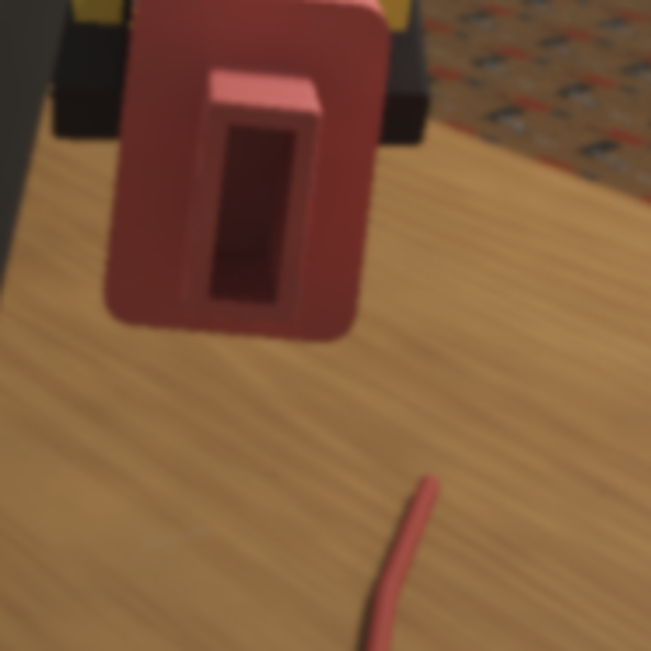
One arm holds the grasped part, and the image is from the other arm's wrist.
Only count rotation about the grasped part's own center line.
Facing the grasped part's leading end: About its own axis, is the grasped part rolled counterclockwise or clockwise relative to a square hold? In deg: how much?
5° clockwise
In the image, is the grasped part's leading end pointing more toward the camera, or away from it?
Toward
